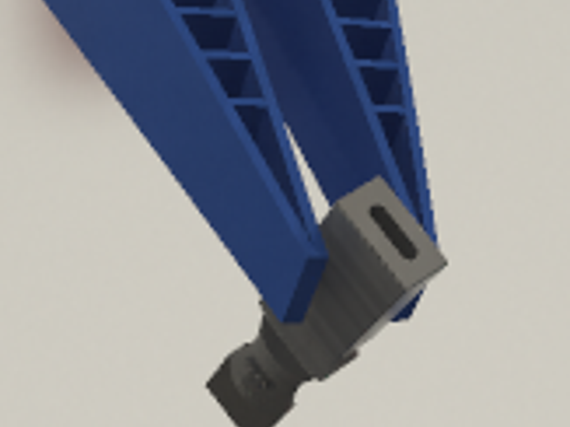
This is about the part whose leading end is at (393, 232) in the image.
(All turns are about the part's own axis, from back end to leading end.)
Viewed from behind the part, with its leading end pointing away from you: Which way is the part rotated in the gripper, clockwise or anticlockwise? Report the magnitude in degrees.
30° clockwise
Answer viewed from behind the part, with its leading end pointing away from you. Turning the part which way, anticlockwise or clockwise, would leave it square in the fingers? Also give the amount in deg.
30° anticlockwise
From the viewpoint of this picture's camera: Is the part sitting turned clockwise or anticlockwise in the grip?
Anticlockwise
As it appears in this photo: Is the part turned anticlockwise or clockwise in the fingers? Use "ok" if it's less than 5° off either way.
Anticlockwise
